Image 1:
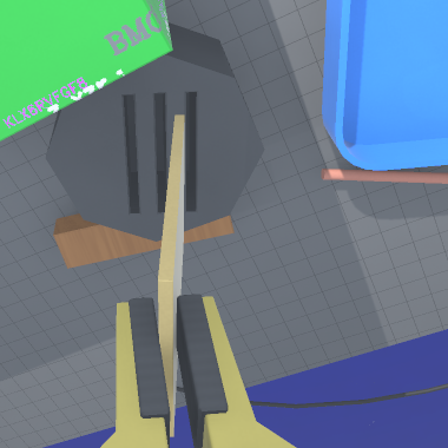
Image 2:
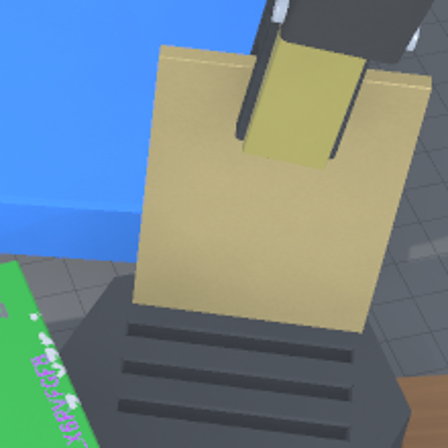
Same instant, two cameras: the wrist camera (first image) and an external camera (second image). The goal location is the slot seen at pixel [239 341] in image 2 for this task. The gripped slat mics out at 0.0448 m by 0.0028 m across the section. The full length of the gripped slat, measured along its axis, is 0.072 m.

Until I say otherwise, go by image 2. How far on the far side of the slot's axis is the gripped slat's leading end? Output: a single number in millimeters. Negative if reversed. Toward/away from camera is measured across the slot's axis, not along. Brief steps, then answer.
Image 2: tip at [247, 312], slot at [239, 341]
Image 1: tip at [179, 180], slot at [191, 155]
Let g be the gap along the axis, d the offset away from image 2's camera, and s the offset to the right in image 2
s ≈ 0.5 mm
In image 2 it looks 5.8 mm out along the axis: 0.64 g + 0.77 d = 5.8
In image 1 it looks -4.8 mm across the axis (right is positive): 0.98 d - 0.22 s = -4.8
Solving: g = 14.8 mm, d = -4.8 mm
=> -4.8
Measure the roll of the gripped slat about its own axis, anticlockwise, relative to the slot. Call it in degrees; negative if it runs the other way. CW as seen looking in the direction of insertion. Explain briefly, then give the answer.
Across its tip, its midline runs from [133, 297] to [362, 327]
Matched to the slot, that would run from [133, 298] to [362, 326]
So it's rolled about 1° clockwise
=> -1
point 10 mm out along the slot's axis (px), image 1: [194, 171]
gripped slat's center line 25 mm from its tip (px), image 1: [176, 228]
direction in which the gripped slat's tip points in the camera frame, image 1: [0.16, -0.48, 0.86]
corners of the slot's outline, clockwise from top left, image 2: [129, 321], [351, 348], [351, 361], [127, 333]
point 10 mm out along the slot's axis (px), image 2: [245, 309]
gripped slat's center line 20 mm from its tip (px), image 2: [258, 252]
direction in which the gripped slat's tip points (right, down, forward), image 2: [0.01, 0.52, 0.85]
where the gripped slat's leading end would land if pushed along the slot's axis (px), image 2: [238, 359]
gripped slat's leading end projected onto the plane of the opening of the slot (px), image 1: [176, 156]
